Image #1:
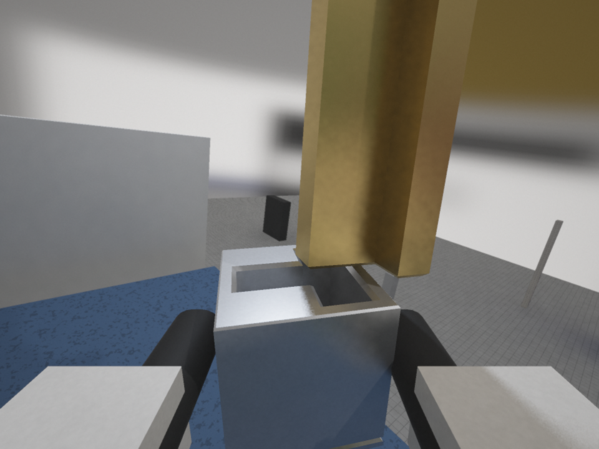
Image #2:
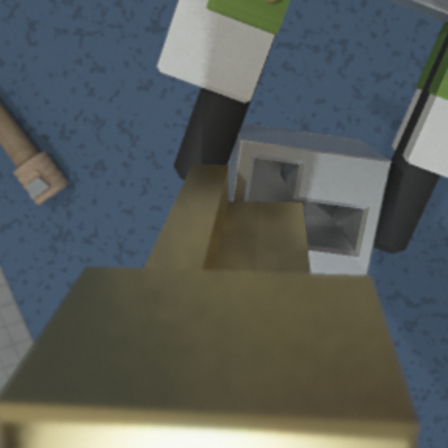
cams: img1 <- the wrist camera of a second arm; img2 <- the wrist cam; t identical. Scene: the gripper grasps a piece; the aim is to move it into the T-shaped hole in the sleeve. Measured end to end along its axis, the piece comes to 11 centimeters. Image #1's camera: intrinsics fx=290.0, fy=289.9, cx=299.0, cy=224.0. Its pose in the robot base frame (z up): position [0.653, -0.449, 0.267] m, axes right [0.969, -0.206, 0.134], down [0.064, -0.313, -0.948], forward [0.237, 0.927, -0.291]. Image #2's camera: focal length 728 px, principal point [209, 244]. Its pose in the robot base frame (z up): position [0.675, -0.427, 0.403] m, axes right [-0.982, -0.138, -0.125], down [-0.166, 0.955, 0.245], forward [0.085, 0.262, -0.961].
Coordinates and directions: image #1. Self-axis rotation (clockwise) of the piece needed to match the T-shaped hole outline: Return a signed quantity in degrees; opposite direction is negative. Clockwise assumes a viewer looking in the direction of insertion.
7.7

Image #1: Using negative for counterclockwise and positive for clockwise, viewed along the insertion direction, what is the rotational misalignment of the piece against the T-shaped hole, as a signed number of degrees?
-7.7°

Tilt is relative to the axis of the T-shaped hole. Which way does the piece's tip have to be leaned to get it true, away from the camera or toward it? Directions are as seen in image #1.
Away

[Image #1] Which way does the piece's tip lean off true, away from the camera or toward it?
Toward

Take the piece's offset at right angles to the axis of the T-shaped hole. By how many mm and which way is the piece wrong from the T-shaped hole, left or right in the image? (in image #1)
12.9 mm right

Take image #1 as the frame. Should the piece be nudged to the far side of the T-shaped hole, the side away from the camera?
No

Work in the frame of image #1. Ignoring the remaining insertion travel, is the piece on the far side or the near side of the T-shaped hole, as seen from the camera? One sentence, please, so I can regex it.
It is on the far side.

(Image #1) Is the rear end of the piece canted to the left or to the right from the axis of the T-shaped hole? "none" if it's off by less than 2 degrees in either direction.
right

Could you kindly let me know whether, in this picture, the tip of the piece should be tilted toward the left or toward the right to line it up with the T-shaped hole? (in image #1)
The tip should be tilted toward the right.
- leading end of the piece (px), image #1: [349, 260]
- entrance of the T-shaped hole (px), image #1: [294, 272]
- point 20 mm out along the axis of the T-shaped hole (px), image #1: [295, 188]
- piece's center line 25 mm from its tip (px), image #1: [361, 154]
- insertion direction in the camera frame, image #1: [-0.01, 0.95, 0.31]
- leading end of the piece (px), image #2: [246, 217]
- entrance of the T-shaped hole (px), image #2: [303, 223]
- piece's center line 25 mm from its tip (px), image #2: [242, 255]
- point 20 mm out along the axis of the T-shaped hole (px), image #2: [315, 247]
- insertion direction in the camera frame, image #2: [0.00, -0.27, 0.96]
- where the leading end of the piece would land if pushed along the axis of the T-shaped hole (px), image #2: [246, 215]
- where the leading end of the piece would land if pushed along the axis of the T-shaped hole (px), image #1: [349, 267]

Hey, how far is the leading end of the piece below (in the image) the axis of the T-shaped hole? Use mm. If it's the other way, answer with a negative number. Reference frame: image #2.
-1.9

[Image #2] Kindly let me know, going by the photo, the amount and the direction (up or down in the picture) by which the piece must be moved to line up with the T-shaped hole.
Down, 1.9 mm
